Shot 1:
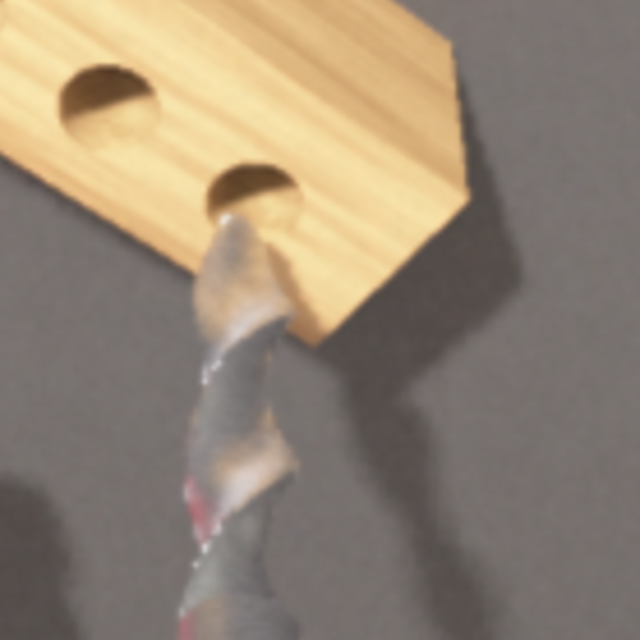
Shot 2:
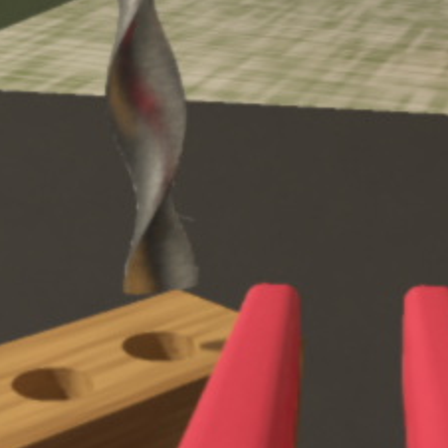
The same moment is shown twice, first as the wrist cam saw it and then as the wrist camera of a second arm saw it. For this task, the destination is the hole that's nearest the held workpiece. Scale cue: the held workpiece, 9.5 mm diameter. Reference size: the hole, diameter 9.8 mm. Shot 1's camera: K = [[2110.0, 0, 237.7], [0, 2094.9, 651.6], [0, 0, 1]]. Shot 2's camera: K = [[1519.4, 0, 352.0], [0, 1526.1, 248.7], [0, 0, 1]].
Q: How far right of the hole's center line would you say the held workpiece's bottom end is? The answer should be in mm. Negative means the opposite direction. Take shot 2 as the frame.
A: -0.1
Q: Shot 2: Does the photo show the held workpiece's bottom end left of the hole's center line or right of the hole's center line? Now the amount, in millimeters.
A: Left, 0.1 mm
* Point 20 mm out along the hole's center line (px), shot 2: [165, 193]
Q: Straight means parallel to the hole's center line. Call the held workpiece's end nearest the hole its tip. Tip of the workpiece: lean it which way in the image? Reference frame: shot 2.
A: Left
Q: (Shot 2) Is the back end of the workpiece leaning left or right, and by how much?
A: Left, 7°
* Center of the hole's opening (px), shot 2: [160, 346]
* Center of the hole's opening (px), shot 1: [254, 203]
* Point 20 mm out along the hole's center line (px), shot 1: [253, 334]
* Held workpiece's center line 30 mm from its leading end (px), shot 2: [140, 45]
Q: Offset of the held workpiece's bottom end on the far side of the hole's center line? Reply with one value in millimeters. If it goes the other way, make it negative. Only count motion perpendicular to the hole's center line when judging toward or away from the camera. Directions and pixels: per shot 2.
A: -0.8
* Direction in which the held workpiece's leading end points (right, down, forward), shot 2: [0.05, 0.95, 0.32]
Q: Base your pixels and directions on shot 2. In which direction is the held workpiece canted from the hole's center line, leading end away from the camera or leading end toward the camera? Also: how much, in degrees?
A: Toward, 1°
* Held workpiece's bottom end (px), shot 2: [161, 286]
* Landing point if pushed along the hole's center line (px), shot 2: [159, 348]
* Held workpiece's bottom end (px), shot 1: [245, 256]
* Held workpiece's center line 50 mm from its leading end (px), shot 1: [239, 590]
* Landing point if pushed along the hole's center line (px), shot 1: [245, 204]
